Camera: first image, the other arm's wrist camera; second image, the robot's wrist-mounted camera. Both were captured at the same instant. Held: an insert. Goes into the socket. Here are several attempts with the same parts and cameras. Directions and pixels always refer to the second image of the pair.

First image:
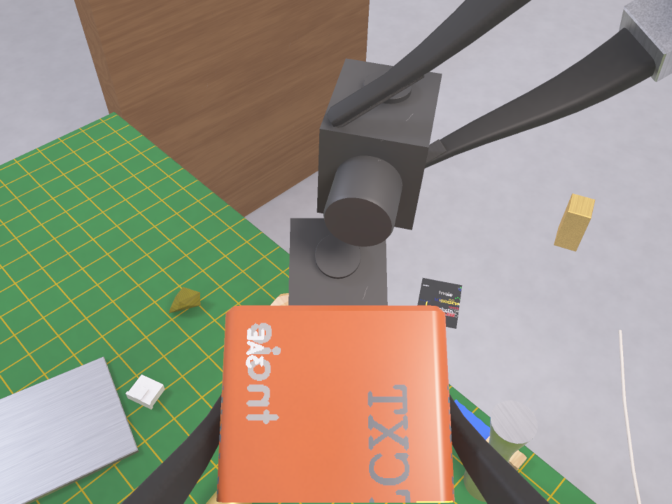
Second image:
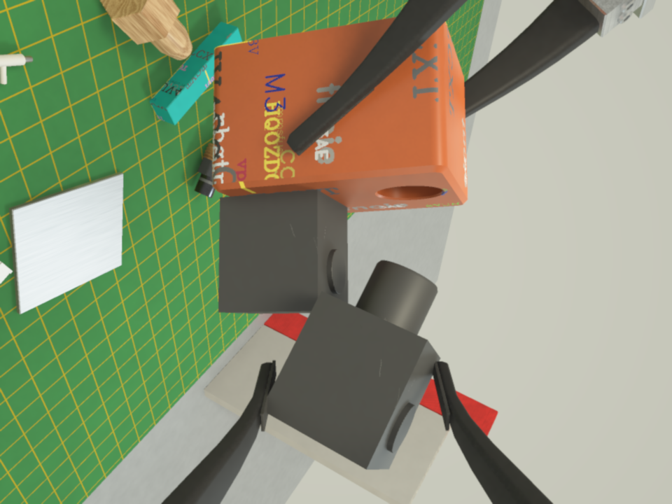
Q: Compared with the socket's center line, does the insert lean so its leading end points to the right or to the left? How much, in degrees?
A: 26 deg right
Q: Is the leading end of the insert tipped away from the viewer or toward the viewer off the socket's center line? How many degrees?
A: 8 deg away
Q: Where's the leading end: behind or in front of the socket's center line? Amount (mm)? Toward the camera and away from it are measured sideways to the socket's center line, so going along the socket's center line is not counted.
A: 5 mm in front

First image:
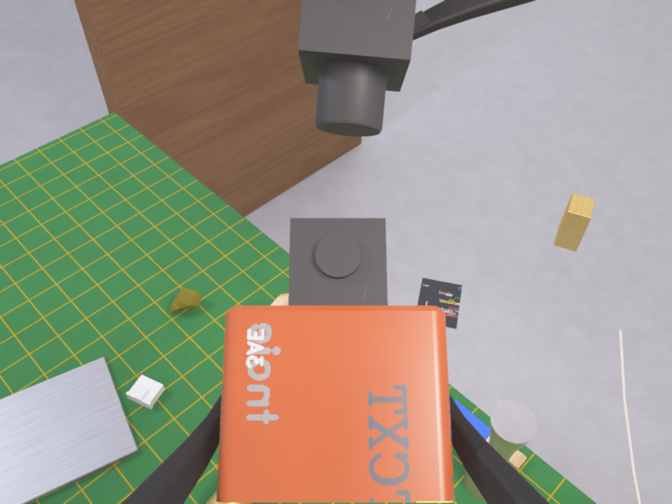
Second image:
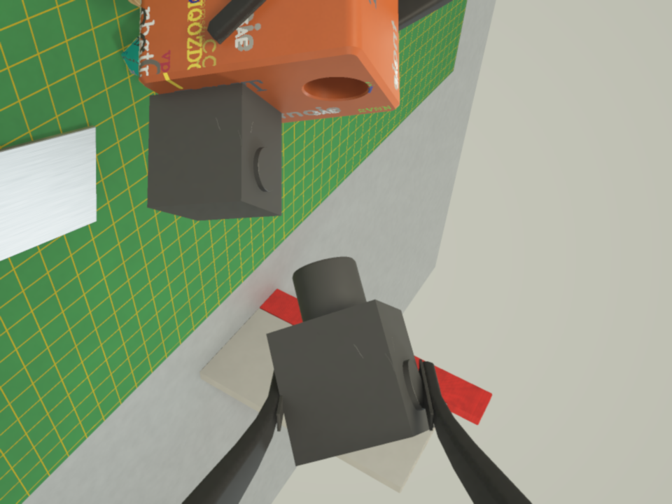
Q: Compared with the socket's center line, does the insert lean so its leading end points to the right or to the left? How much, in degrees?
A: 14 deg left
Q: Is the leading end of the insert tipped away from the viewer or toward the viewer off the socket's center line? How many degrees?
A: 11 deg away
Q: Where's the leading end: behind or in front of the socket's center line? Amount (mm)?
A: 2 mm in front
